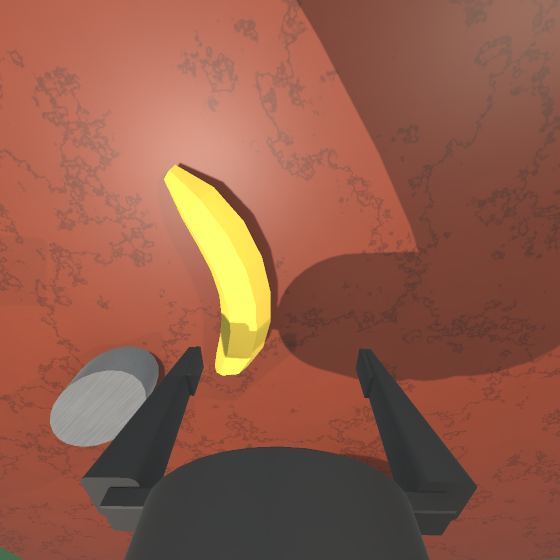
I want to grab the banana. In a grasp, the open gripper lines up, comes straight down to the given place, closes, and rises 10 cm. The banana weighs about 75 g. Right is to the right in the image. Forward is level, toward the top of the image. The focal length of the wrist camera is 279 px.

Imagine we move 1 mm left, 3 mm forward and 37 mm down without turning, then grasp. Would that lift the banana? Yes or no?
Yes

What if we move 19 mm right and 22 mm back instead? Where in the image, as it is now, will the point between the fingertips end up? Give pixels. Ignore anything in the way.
(311, 385)

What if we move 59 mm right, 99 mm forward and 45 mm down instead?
(391, 159)
